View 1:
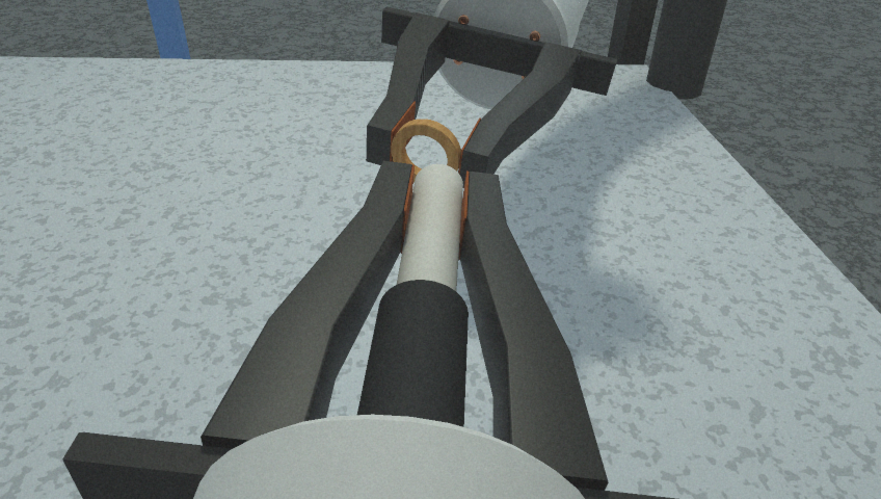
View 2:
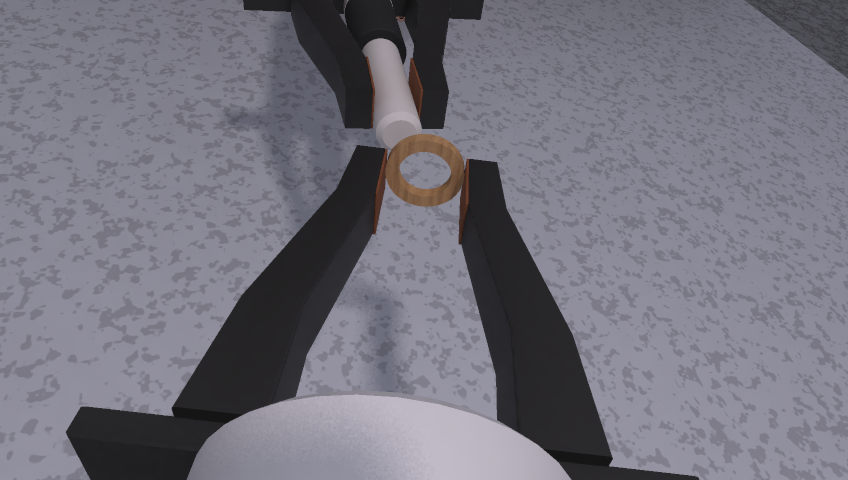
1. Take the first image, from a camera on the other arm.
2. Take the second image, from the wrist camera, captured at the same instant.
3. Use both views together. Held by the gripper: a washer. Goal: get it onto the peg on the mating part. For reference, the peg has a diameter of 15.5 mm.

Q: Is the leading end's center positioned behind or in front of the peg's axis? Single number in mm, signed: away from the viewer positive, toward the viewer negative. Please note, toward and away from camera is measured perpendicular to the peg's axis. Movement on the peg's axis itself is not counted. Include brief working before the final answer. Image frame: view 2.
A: View 2: leading end at (425, 167), peg at (399, 135)
View 1: leading end at (424, 157), peg at (439, 181)
Let g be the gap along the axis, d the offset away from view 2's camera, and s the offset to the right in view 2
s ≈ 5.4 mm
In view 2 it looks 11.7 mm out along the axis: 0.56 g + 0.83 d - 0.02 s = 11.7
In view 1 it looks 7.7 mm out along the axis: 0.54 g - 0.8 d + 0.26 s = 7.7
Solving: g = 16.4 mm, d = 3.2 mm
Final answer: 3.2
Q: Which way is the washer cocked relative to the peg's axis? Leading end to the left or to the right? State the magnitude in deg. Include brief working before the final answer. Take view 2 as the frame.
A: Leading end at (425, 167)
10 mm back along its center line: (423, 185)
If it were straight, that would be at (431, 187)
The difference has a component of 7.1 px to the left
At about 3.31 px/mm, that's 7.1 / 3.31 = 2.1 mm
Its tail end leans asin(2.1 / 10) = 12° that way, so its leading end points to the right
Final answer: Right, 12°
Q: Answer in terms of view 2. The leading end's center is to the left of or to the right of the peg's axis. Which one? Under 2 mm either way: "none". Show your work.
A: Leading end at (425, 167), peg at (399, 135)
Gap along the axis ≈ 16.3 mm
Pushed straight on, it lands at (417, 138)
Its miss has a component of 16.1 px to the right
Scale that way ≈ 3.01 px/mm
Offset = 16.1 / 3.01 = 5.3 mm
Final answer: Right
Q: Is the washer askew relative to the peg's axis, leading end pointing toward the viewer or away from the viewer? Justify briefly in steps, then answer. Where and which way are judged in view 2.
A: Leading end at (425, 167)
10 mm back along its center line: (423, 185)
If it were straight, that would be at (431, 187)
The difference has a component of 2.9 px toward the viewer
At about 2.56 px/mm, that's 2.9 / 2.56 = 1.1 mm
Its tail end leans asin(1.1 / 10) = 6° that way, so its leading end points away from the viewer
Final answer: Away
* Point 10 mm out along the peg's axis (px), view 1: (441, 165)
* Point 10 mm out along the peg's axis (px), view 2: (404, 152)
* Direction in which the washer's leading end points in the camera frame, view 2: [0.06, -0.63, 0.77]
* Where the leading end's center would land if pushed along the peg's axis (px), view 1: (419, 182)
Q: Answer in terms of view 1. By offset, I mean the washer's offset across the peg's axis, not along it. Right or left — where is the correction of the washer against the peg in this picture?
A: Right
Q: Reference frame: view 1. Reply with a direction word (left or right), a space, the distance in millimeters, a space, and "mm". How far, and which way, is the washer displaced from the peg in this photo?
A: left 6.0 mm
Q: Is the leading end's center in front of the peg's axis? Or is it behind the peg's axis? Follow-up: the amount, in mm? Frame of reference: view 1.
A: Behind, 1.6 mm
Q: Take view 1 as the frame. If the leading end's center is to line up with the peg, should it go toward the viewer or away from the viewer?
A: Toward
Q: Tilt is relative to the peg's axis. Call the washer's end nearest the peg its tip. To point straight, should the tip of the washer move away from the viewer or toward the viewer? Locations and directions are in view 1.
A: toward
